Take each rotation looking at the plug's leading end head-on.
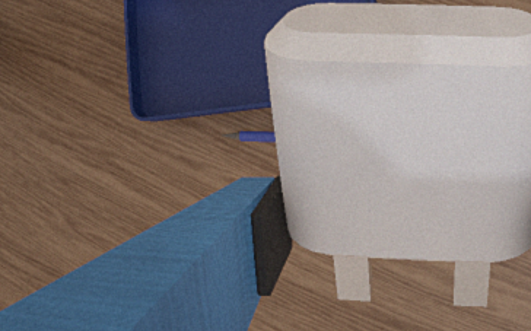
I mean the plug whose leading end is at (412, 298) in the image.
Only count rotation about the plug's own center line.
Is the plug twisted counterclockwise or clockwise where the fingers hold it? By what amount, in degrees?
3.8° counterclockwise
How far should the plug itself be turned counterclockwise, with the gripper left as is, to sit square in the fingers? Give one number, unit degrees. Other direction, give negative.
-3.8
